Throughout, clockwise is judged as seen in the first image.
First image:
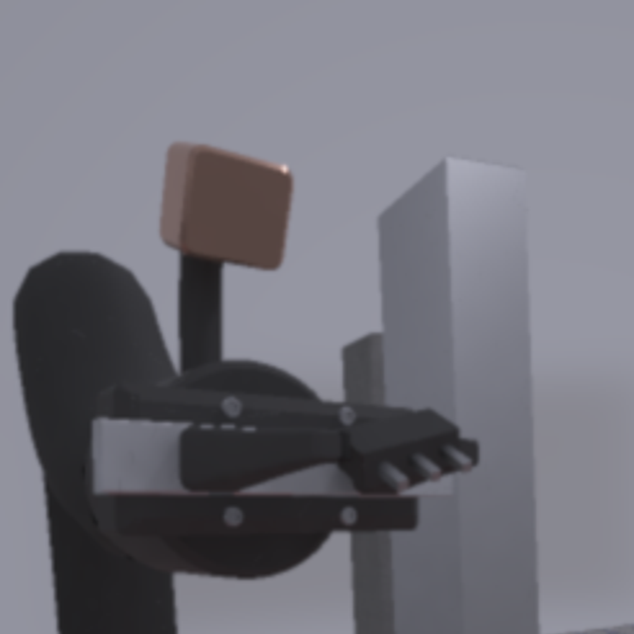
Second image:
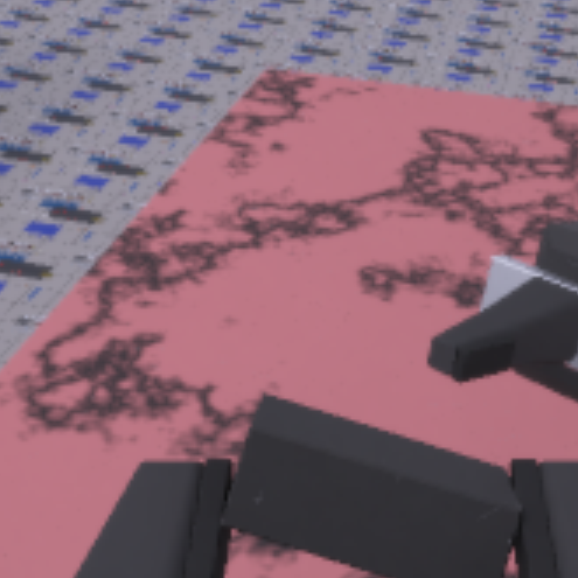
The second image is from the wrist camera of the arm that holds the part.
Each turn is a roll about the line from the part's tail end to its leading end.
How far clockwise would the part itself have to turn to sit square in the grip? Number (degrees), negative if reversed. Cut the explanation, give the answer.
17
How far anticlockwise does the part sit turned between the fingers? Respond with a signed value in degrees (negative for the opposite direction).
17
